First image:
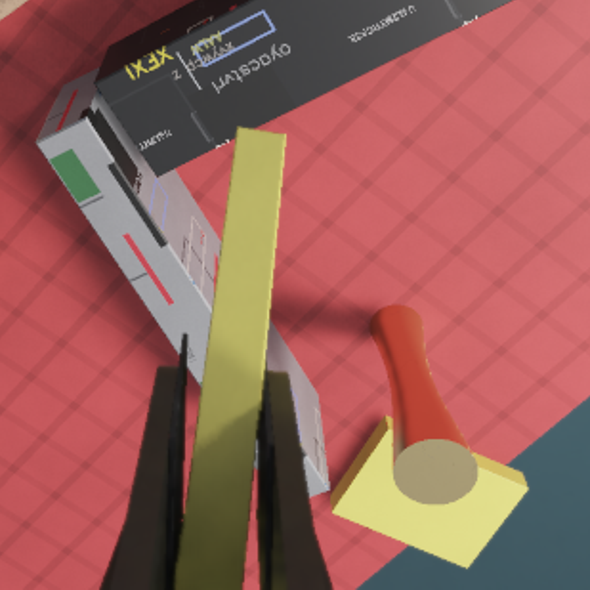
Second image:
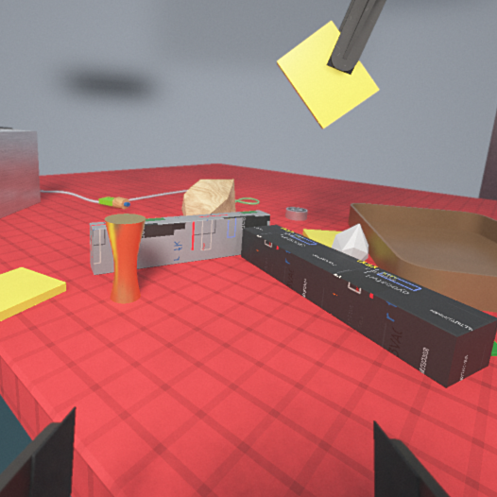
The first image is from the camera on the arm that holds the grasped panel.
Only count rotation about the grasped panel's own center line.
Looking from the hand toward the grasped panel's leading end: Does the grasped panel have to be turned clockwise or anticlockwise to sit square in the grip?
Anticlockwise
